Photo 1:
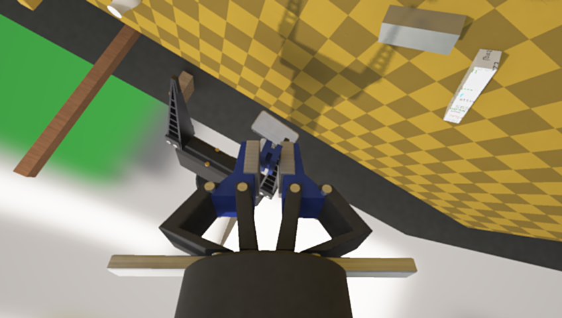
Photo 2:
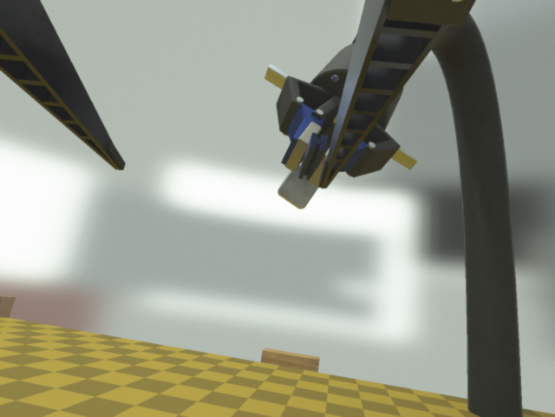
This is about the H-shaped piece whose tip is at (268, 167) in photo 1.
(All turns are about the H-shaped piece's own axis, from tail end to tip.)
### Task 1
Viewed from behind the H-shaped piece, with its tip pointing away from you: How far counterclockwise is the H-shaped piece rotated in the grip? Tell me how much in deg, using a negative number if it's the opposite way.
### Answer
-21.6
